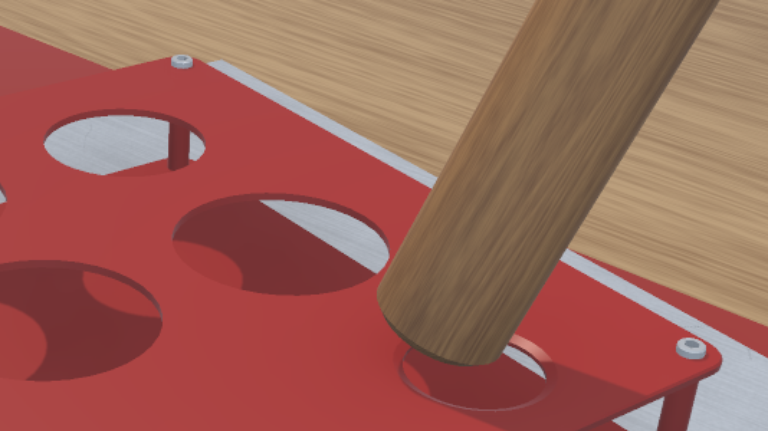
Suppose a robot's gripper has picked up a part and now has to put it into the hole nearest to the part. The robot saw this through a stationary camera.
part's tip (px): (434, 329)
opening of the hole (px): (475, 365)
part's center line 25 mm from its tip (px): (506, 205)
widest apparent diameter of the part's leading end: 115 px
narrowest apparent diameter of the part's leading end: 53 px
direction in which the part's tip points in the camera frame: [-0.38, 0.74, 0.55]
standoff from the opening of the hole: 4.9 mm
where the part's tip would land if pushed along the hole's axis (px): (431, 354)
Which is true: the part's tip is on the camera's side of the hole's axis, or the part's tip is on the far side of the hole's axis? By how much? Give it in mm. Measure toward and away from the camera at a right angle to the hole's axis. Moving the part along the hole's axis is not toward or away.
1.7 mm to the far side
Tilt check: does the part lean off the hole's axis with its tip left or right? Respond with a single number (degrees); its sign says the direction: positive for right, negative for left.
-20
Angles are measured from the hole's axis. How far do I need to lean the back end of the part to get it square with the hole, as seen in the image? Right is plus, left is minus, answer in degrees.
-20°
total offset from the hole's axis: 7.6 mm
